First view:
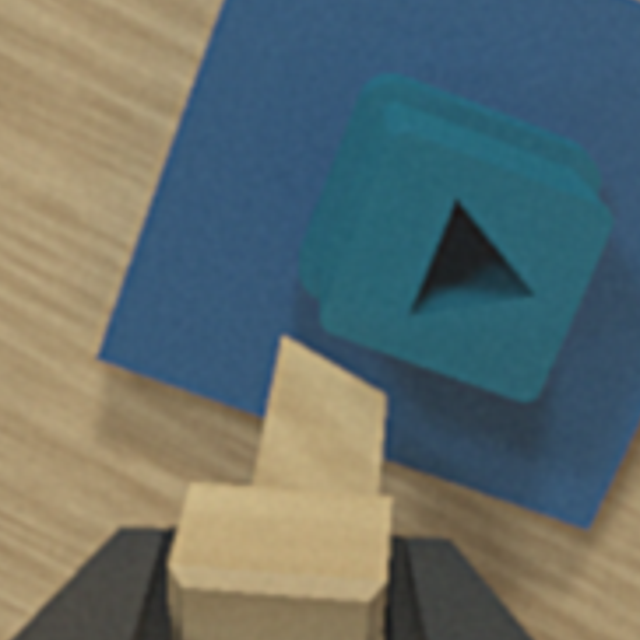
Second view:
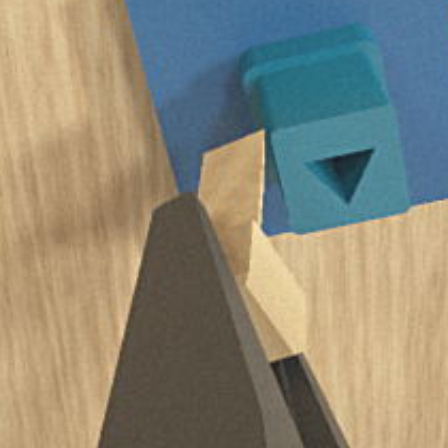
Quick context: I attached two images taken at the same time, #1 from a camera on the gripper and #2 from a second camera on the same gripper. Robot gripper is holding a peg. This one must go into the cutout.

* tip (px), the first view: (316, 390)
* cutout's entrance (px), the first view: (467, 270)
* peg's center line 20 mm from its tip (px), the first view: (296, 519)
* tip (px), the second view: (243, 156)
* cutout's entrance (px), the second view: (342, 172)
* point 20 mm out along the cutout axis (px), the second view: (372, 254)
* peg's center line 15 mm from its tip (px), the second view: (237, 218)
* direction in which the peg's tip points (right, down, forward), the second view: [0.19, -0.48, 0.85]
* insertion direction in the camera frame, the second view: [0.01, -0.46, 0.89]
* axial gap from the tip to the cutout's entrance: 2 mm
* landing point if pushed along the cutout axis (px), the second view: (241, 147)
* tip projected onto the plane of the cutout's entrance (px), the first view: (316, 381)
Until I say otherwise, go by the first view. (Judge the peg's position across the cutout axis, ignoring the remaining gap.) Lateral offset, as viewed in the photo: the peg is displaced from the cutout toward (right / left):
Left
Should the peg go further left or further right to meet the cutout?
right
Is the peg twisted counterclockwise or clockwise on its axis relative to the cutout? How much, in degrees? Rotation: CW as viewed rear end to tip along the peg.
18.3° counterclockwise
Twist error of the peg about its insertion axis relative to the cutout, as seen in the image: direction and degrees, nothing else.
counterclockwise 18.3°
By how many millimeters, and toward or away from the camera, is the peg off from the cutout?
8 mm away from the camera.
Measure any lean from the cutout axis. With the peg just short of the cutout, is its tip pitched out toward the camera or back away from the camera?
Out toward the camera
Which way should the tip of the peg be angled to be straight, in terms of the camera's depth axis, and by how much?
Away from the camera, 9.3°
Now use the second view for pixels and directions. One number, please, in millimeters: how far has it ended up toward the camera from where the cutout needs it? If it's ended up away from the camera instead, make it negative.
+10 mm
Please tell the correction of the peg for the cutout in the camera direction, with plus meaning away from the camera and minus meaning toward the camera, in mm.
+10 mm
